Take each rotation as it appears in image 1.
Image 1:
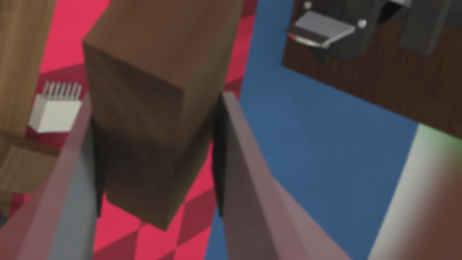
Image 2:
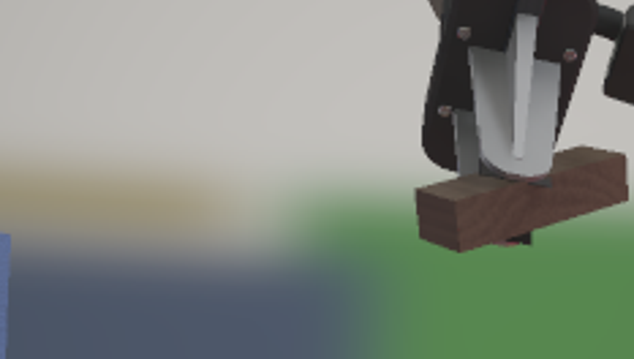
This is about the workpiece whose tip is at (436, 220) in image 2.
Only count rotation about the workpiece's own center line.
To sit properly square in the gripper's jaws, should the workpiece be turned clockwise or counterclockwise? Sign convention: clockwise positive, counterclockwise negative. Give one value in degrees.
-29
